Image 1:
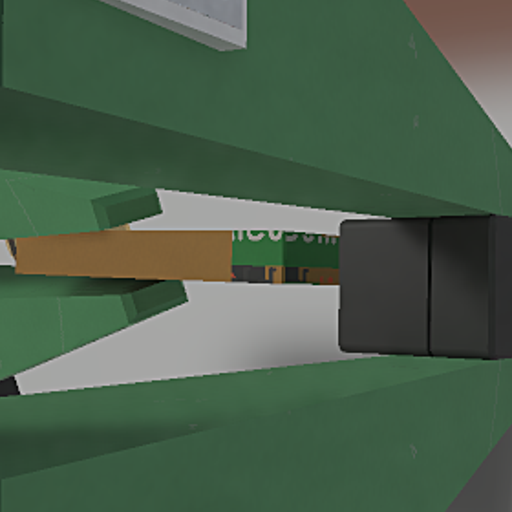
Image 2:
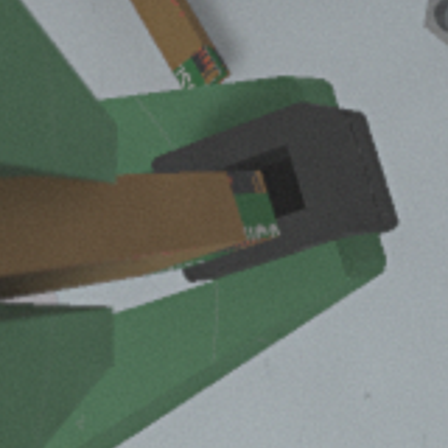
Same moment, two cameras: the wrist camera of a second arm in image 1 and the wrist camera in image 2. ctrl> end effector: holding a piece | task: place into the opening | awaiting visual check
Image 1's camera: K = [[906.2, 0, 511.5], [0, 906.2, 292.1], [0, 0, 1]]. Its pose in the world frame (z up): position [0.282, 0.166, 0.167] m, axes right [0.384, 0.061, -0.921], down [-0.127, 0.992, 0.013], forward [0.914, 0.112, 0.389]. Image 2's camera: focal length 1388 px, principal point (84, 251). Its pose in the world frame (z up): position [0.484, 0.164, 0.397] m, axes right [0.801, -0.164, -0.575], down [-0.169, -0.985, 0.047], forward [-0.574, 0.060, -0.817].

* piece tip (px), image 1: (315, 259)
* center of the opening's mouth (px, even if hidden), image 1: (392, 286)
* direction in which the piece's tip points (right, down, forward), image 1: [0.87, 0.04, -0.48]
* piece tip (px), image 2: (219, 221)
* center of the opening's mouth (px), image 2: (245, 194)
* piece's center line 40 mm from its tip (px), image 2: (56, 238)
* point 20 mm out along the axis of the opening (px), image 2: (182, 194)
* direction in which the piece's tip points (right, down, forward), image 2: [0.48, -0.06, 0.88]
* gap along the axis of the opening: 17 mm
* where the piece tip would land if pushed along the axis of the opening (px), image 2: (269, 219)
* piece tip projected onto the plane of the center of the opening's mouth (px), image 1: (401, 258)

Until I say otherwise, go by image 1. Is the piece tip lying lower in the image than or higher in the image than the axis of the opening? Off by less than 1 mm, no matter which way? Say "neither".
higher

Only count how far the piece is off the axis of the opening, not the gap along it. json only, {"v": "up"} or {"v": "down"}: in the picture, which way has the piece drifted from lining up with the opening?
{"v": "up"}

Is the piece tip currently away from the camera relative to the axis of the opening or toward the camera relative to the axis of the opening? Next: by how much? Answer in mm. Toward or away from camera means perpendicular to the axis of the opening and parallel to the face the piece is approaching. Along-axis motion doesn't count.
away, 2 mm

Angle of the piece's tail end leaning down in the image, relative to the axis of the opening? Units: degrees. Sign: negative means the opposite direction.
-1

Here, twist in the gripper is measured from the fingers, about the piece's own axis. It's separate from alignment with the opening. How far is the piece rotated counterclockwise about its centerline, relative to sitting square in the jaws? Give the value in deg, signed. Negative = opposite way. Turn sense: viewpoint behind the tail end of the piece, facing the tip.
19

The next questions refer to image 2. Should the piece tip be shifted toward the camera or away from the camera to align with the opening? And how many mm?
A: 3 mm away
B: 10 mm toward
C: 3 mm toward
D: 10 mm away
A
